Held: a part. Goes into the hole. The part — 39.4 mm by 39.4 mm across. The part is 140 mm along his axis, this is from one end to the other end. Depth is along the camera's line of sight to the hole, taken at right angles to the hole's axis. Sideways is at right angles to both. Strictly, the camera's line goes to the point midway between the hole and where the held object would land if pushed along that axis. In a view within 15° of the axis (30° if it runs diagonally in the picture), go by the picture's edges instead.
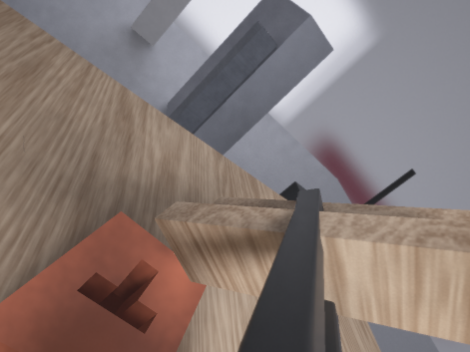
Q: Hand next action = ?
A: Swing the part's top 33° up in the image and 23° away from the camera, pivoting on its tip. Move the part 2 mm away from the camera. Then push it straight in.
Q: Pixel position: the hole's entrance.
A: (133, 286)
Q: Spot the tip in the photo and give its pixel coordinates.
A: (201, 226)
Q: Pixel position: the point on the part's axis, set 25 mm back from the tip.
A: (240, 231)
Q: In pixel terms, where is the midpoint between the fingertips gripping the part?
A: (315, 222)
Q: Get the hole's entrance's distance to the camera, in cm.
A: 20.1 cm
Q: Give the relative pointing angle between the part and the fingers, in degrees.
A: 69
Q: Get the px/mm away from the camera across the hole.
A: 1.5
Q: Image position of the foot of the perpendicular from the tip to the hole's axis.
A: (203, 225)
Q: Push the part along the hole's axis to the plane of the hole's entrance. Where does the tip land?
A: (131, 288)
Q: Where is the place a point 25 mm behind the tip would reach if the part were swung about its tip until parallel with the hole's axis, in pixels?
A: (234, 197)
